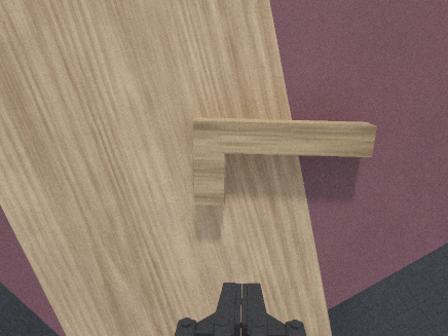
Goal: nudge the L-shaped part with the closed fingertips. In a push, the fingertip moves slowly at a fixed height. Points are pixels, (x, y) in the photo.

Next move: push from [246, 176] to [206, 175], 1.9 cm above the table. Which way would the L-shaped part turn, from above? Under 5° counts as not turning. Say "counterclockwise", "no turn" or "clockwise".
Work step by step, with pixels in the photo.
In the photo, it goes mostly left.
The center of mass is at [264, 146].
The push's line passes below the center of mass.
Pushing left, below the center of mass, turns it clockwise.
Answer: clockwise
